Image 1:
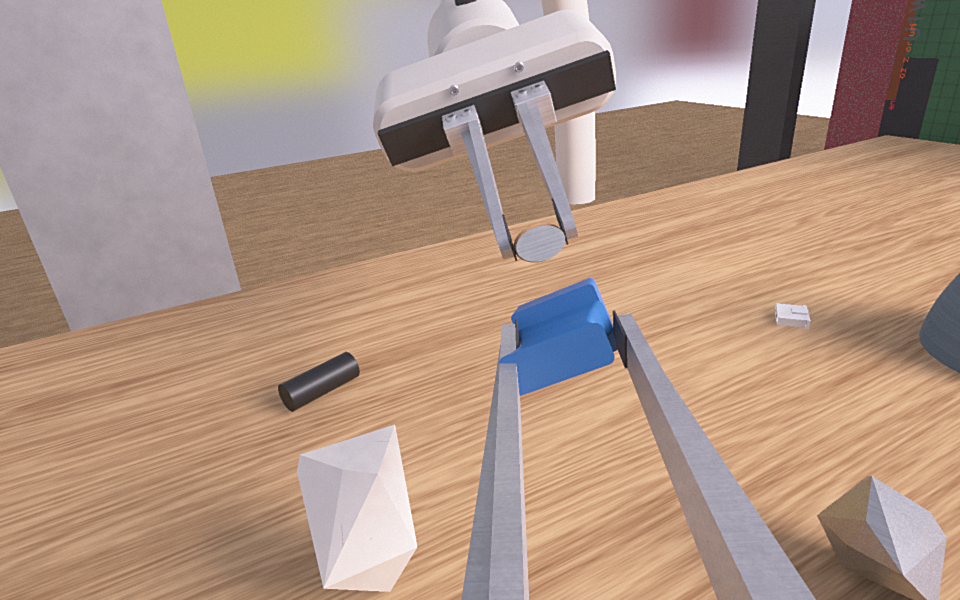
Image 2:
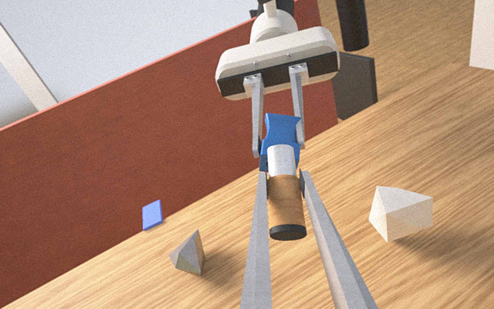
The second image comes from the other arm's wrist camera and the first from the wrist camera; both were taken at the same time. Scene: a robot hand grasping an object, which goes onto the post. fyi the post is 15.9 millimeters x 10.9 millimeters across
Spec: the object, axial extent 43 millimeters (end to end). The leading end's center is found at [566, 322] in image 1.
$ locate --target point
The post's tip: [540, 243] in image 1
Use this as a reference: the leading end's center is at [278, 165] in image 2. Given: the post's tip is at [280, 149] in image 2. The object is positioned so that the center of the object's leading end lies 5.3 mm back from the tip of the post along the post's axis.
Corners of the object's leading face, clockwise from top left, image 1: [515, 306], [593, 276], [619, 338], [541, 366]
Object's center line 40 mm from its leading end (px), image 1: [556, 357]
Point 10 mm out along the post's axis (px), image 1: [541, 244]
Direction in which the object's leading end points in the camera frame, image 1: [0.20, -0.17, 0.96]
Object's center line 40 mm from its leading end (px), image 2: [282, 122]
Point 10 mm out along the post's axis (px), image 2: [279, 136]
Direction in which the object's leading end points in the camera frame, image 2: [-0.14, 0.80, -0.58]
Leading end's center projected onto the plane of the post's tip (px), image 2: [278, 172]
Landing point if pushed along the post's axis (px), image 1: [565, 320]
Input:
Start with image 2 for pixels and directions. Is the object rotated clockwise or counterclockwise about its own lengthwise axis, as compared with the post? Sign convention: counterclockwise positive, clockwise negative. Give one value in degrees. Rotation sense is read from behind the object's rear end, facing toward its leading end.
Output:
5
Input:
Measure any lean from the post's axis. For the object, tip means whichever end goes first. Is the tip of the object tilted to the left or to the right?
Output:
The tip is tilted to the left.
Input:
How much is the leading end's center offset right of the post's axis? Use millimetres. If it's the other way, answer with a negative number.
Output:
-2
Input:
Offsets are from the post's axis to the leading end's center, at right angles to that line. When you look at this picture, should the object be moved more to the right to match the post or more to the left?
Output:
right
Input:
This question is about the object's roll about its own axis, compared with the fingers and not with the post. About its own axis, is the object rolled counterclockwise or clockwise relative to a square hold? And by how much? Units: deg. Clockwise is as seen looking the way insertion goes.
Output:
Counterclockwise, 18°
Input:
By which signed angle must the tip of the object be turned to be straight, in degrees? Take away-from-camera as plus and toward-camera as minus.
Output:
+2°
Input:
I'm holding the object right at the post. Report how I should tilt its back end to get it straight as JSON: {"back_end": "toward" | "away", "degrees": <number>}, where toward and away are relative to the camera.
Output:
{"back_end": "toward", "degrees": 2}
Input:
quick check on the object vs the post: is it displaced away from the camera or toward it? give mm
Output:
away from the camera, 26 mm
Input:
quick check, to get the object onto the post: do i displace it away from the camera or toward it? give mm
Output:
toward the camera, 26 mm
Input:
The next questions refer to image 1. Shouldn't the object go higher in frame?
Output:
Yes
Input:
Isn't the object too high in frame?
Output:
No
